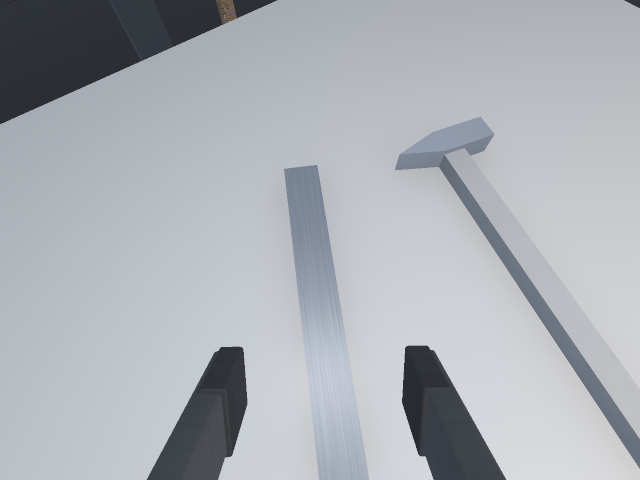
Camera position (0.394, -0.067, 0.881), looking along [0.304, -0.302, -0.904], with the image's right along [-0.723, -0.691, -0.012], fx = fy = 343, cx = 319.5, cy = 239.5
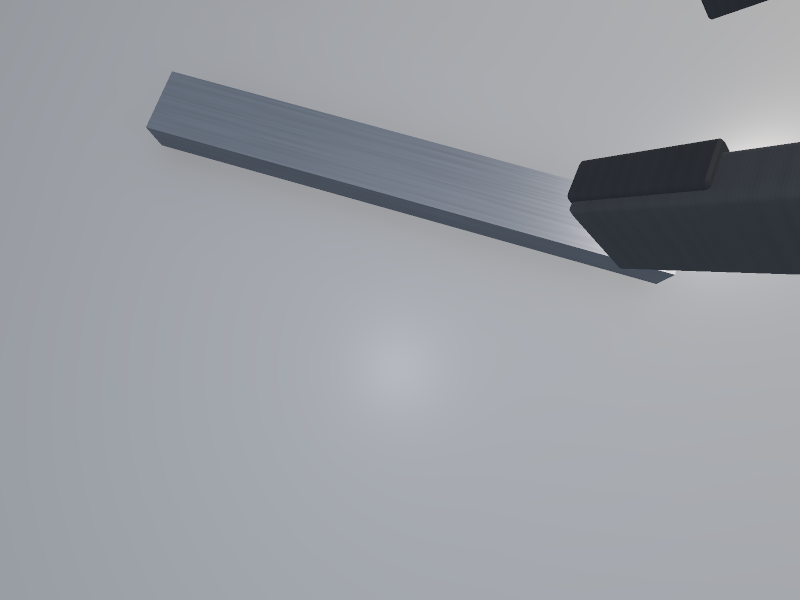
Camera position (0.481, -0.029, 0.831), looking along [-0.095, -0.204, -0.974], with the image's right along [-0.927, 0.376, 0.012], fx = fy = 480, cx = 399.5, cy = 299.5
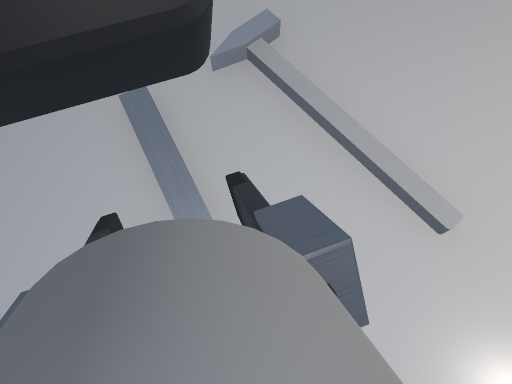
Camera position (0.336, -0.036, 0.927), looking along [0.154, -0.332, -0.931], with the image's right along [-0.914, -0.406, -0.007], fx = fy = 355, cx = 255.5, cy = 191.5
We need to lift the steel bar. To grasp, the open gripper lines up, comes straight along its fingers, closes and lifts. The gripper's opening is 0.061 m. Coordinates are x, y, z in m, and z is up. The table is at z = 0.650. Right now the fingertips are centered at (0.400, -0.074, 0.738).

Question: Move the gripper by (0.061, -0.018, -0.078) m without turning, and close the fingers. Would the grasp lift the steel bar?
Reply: No

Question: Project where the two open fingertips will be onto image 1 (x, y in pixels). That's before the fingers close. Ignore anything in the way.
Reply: (231, 295) and (323, 294)

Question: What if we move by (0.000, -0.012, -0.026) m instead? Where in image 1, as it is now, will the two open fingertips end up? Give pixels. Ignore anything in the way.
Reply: (277, 359) and (408, 358)

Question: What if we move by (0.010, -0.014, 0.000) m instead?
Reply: (256, 330) and (405, 329)
